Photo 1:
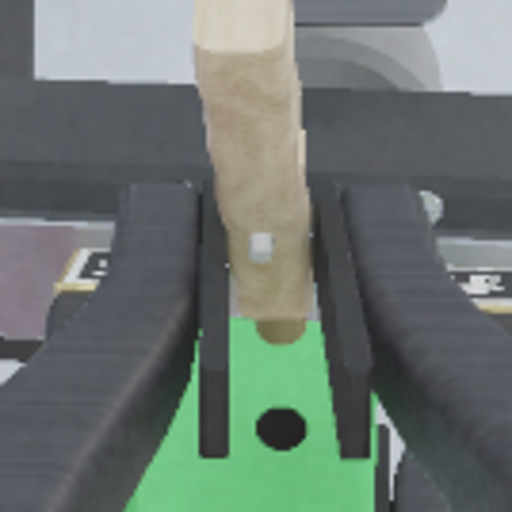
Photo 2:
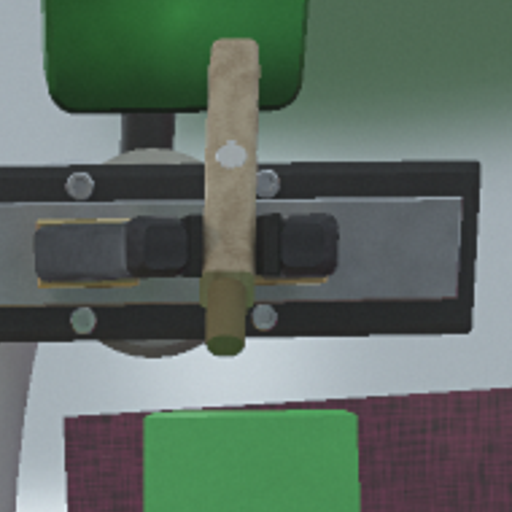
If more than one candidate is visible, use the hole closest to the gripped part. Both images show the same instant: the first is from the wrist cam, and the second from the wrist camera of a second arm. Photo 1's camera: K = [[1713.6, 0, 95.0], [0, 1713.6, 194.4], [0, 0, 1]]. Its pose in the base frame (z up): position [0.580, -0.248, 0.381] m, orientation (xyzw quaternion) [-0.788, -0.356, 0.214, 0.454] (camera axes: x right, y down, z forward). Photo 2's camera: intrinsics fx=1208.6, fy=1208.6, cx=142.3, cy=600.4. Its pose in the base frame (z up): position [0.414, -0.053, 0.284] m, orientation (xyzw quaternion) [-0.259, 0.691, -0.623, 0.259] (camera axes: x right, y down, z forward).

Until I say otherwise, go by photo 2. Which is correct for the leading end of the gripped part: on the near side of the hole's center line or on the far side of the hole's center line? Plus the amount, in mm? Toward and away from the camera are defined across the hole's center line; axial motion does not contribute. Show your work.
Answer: Photo 2: tip at [225, 346], hole at [224, 453]
Photo 1: tip at [280, 323], hole at [281, 428]
Let g be the gap along the axis, d the offset away from photo 2's camera, and s the offset to the right in photo 2
s ≈ 0.2 mm
In photo 2 it looks 11.8 mm out along the axis: 0.93 g - 0.38 d = 11.8
In photo 1 it looks 8.7 mm out along the axis: 0.53 g - 0.84 d + 0.08 s = 8.7
Solving: g = 11.4 mm, d = -3.1 mm
Answer: near side, 3.1 mm

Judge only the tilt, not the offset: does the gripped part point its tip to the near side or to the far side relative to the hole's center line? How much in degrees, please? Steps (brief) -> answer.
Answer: Tip at [225, 346]
30 mm back along its center line: [232, 141]
If it were straight, that would be at [223, 113]
The difference has a component of 25.5 px to the far side
At about 5.37 px/mm, that's 25.5 / 5.37 = 4.7 mm
Its rear end leans asin(4.7 / 30) = 9° that way, so its tip points to the near side
Answer: near side, 9°

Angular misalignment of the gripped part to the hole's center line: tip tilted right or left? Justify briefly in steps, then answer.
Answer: Tip at [225, 346]
30 mm back along its center line: [232, 141]
If it were straight, that would be at [223, 113]
The difference has a component of 8.8 px right
At about 8.42 px/mm, that's 8.8 / 8.42 = 1.0 mm
Its rear end leans asin(1.0 / 30) = 2° that way, so its tip points left
Answer: left

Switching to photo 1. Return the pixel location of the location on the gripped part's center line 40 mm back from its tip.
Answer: [244, 43]

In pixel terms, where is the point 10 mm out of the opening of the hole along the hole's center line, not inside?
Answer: [280, 363]

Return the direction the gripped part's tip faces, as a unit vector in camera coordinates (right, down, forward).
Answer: [0.15, 0.51, 0.84]

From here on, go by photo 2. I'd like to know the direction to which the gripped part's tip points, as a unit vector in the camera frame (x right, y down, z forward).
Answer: [-0.06, 0.91, -0.41]

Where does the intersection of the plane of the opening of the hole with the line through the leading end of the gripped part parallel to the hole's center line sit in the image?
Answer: [226, 442]

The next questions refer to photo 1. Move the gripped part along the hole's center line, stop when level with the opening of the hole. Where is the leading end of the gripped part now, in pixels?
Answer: [282, 399]
